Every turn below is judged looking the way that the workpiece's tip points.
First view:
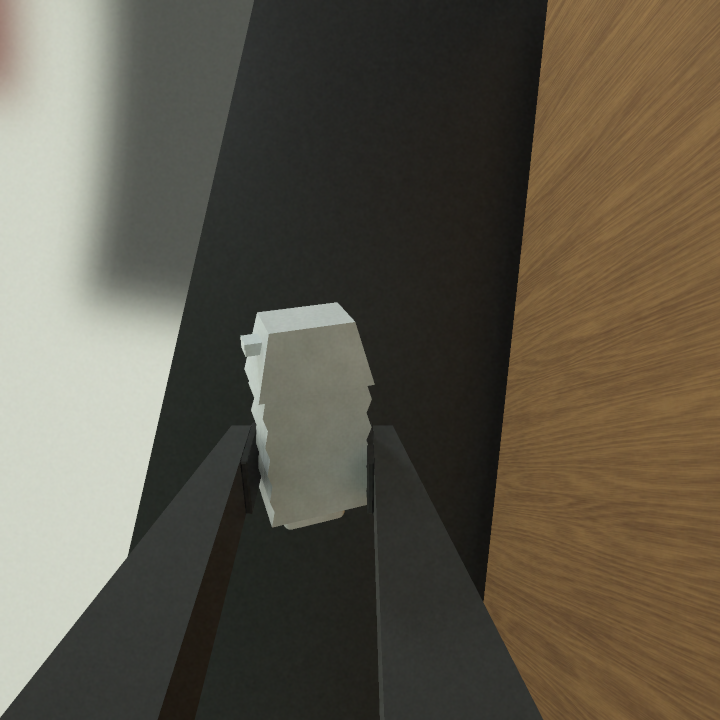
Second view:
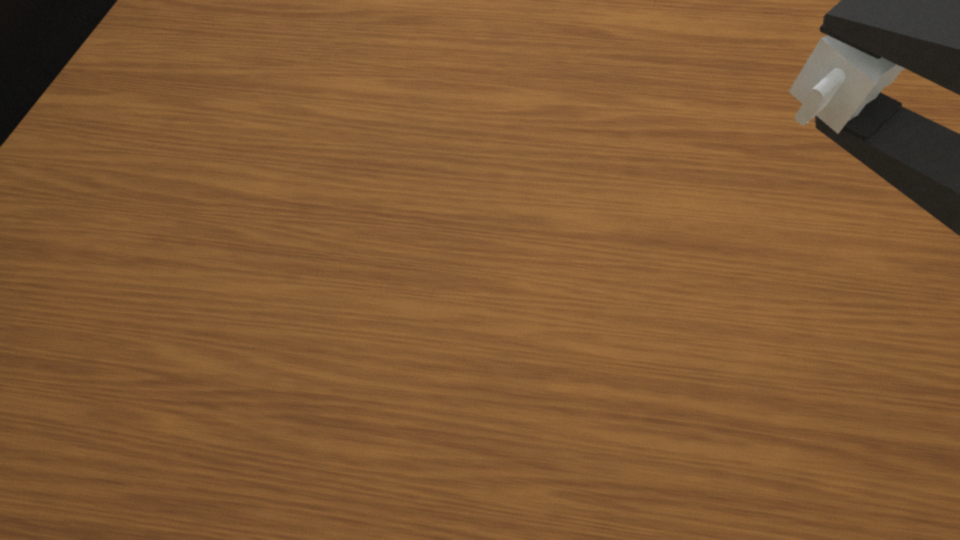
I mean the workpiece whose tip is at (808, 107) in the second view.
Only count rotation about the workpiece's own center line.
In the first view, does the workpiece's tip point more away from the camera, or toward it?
Away
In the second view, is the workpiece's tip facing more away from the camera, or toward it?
Toward
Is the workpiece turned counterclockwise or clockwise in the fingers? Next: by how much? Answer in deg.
19.8° counterclockwise
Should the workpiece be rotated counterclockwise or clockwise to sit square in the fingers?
Clockwise
